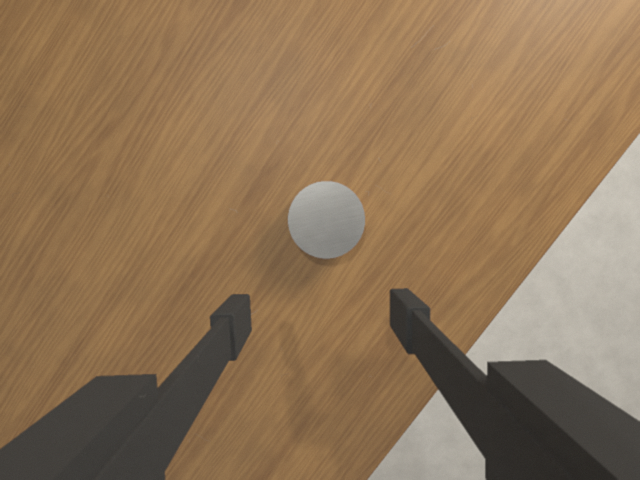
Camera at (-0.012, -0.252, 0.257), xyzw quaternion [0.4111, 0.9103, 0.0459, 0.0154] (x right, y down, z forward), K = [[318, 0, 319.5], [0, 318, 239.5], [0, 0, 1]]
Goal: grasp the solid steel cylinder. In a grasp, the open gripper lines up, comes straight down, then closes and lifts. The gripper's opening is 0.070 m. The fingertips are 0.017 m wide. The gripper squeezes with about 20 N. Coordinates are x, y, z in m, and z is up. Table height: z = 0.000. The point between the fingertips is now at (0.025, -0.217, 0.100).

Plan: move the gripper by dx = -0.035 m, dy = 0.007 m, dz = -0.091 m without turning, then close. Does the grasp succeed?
No.

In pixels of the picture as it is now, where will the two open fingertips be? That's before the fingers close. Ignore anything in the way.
(310, 247) and (399, 244)

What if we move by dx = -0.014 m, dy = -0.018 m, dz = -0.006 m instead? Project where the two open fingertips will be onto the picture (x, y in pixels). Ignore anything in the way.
(244, 268) and (379, 263)

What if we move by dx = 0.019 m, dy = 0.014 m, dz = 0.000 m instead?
(248, 358) and (384, 353)

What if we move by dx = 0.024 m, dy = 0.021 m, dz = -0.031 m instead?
(262, 346) and (376, 342)

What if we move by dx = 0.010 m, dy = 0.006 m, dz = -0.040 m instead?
(261, 310) and (371, 306)

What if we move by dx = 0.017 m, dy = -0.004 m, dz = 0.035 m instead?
(197, 366) and (372, 359)

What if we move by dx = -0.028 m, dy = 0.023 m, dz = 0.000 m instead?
(322, 301) and (460, 297)

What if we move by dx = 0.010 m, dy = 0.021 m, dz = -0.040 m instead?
(279, 324) and (388, 320)

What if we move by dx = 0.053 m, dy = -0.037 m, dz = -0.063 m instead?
(179, 305) and (279, 301)
